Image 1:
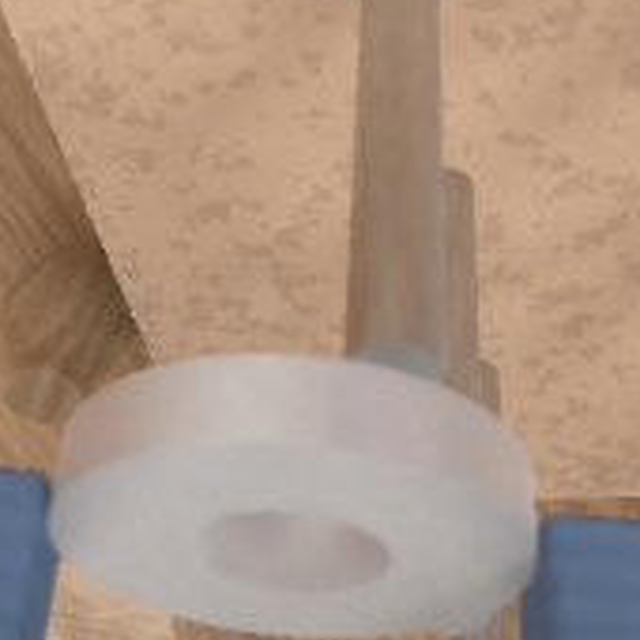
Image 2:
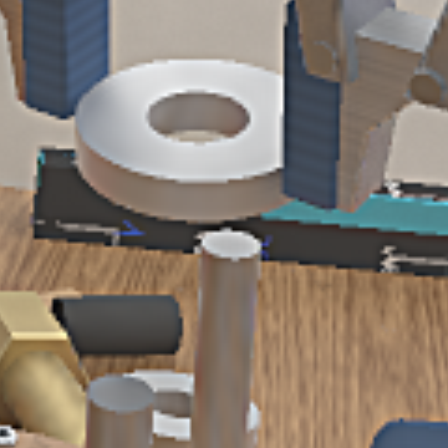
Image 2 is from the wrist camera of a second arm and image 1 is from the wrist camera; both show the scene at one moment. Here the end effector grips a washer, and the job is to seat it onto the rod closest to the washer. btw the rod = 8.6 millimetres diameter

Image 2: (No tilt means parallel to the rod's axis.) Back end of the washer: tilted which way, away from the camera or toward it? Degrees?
Toward the camera, 5°
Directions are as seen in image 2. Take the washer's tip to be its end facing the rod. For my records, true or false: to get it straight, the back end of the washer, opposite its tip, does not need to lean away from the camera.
False
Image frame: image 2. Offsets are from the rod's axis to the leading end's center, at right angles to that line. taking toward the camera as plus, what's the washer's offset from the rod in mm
-5.5 mm
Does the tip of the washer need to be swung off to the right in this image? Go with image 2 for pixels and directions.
No.
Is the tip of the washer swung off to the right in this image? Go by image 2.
Yes.
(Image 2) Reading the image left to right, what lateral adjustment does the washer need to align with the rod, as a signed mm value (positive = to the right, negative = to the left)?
+5.6 mm
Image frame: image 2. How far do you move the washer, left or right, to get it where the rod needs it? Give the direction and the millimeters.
5.6 mm right
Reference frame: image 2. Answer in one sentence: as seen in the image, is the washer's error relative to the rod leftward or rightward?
Its error is leftward.
